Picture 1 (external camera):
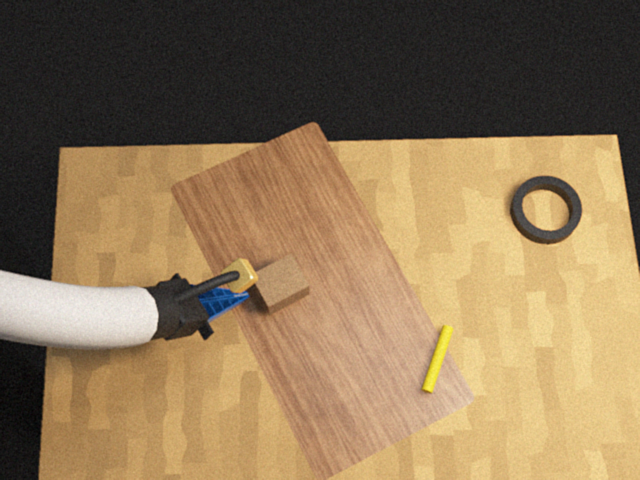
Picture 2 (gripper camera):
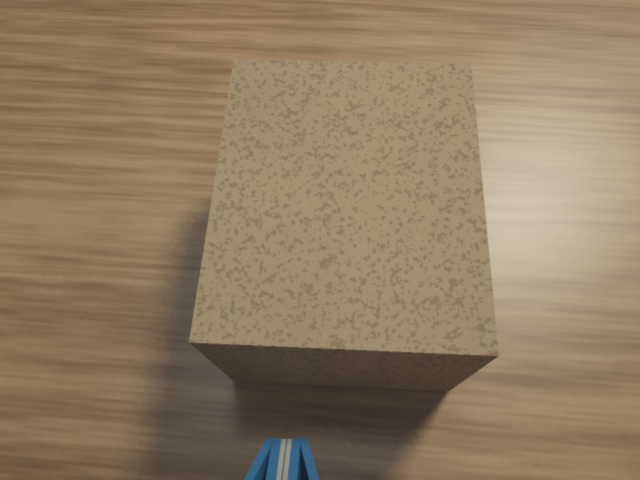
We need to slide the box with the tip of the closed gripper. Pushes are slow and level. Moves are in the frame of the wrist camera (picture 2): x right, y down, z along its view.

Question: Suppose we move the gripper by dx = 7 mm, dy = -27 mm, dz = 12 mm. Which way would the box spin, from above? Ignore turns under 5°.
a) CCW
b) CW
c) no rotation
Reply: c
